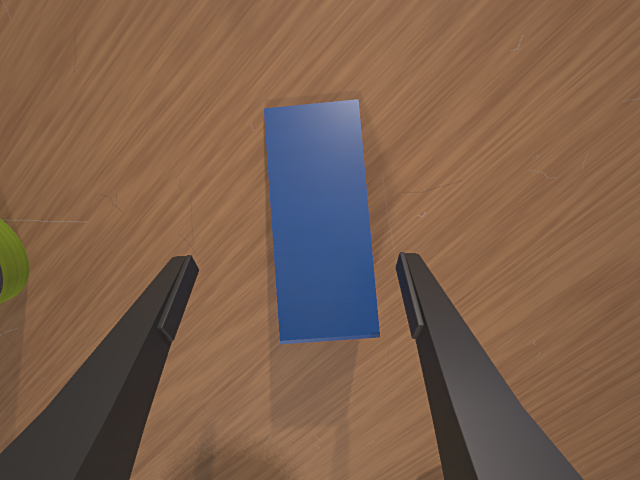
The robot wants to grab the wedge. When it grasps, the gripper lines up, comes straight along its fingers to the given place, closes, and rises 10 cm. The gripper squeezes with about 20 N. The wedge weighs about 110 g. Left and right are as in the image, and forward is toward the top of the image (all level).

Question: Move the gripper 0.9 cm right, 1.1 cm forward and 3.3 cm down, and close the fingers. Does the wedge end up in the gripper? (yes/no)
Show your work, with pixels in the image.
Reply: Open fingertips: (241, 213) and (399, 211)
Their height above the table: 2.8 cm
Way in: clear.
Between the pads: nothing. They close 0.3 cm to the side of it.
Answer: no

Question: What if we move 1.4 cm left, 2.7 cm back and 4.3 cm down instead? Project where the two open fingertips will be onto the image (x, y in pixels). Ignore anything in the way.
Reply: (209, 279) and (346, 277)

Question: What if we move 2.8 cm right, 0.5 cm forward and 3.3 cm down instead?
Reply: (283, 225) and (439, 223)
